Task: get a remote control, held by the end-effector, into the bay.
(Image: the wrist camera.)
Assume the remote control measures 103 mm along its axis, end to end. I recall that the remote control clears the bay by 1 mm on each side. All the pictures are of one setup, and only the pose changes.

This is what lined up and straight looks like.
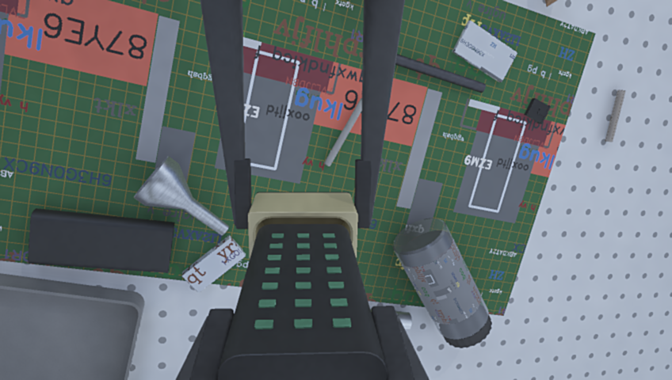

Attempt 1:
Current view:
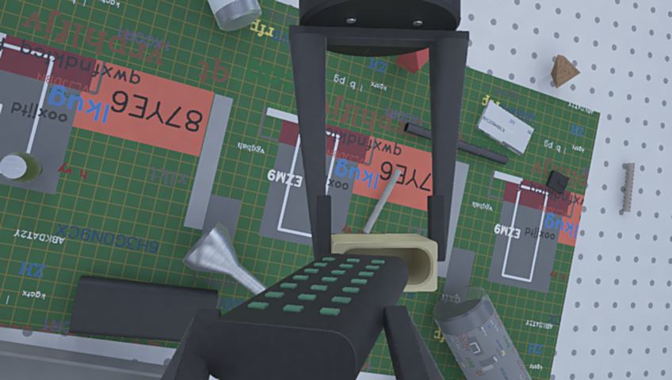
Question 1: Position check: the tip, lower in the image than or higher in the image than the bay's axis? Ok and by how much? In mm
lower, 0.3 mm

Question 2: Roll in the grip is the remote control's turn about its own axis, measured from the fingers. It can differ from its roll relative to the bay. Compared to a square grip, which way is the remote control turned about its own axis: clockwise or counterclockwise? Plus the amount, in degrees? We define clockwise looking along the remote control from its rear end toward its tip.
0 degrees

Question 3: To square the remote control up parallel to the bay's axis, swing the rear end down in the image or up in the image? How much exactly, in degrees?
up, 2 degrees

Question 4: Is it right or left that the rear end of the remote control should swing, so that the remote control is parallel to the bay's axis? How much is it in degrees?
right, 21 degrees
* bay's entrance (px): (385, 267)
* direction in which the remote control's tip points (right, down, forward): [0.27, -0.04, 0.96]

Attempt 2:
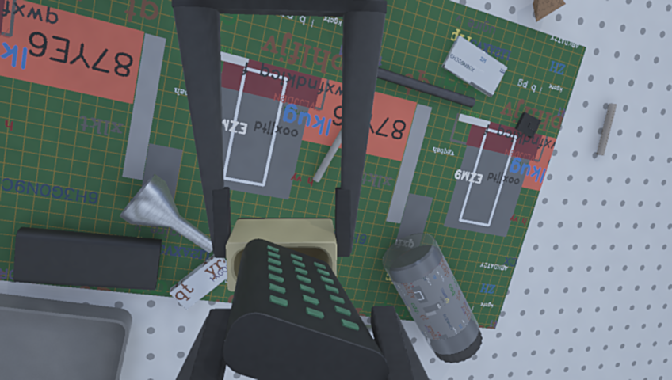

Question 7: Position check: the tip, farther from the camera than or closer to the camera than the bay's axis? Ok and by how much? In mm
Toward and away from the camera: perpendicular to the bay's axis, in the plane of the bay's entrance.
closer, 1.5 mm

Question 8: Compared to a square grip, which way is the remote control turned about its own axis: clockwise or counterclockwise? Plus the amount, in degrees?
clockwise, 21 degrees

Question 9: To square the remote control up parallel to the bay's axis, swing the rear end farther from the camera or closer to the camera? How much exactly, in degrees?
farther, 10 degrees

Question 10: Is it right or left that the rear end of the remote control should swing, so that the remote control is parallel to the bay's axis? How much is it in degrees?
left, 4 degrees
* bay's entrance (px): (282, 267)
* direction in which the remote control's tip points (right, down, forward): [-0.16, -0.08, 0.98]

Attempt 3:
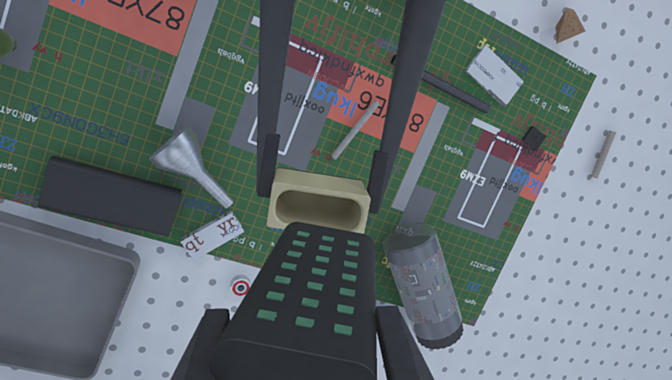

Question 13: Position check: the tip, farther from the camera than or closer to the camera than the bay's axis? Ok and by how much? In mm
farther, 7.3 mm

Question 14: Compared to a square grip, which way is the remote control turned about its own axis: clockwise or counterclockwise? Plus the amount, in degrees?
clockwise, 9 degrees

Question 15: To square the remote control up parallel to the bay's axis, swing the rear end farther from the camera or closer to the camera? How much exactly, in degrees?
farther, 2 degrees

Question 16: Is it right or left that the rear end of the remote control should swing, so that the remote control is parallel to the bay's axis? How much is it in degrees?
right, 8 degrees
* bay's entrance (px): (318, 211)
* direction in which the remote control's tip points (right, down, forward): [0.07, -0.23, 0.97]

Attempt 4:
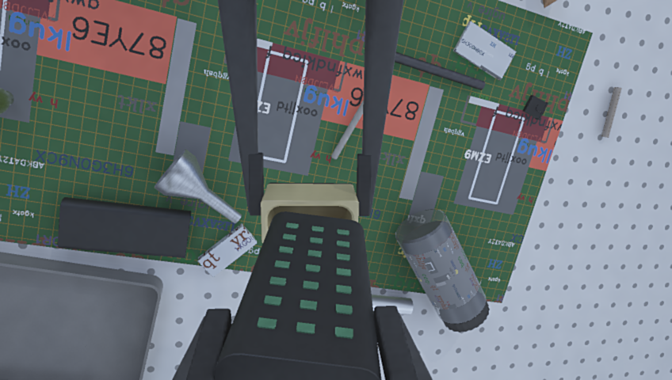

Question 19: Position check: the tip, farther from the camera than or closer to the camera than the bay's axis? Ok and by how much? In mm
closer, 6.8 mm

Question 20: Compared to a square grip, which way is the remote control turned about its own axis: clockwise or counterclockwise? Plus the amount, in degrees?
clockwise, 6 degrees

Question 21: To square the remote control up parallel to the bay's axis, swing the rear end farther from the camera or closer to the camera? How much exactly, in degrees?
closer, 3 degrees

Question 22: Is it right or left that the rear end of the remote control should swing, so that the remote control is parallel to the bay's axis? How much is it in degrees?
right, 3 degrees
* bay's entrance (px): (309, 223)
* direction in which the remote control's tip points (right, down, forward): [0.01, -0.31, 0.95]

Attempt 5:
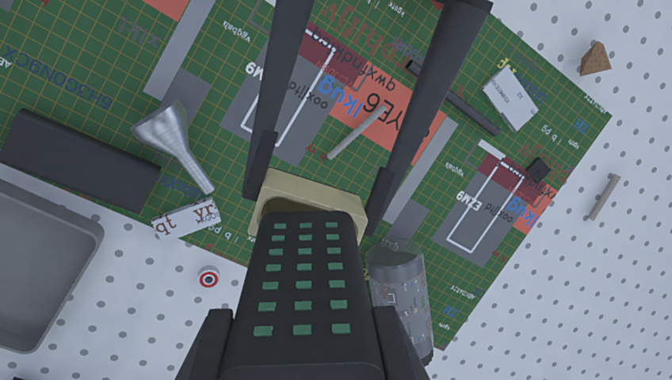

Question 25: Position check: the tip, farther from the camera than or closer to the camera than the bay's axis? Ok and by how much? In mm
farther, 0.2 mm

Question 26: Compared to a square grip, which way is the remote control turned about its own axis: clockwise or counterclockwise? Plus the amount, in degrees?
counterclockwise, 2 degrees

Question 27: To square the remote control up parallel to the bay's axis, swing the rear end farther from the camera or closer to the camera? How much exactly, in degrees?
closer, 3 degrees

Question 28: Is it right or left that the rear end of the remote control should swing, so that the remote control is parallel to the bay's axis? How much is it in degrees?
right, 1 degree
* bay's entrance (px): (308, 226)
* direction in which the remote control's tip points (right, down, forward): [-0.05, -0.34, 0.94]
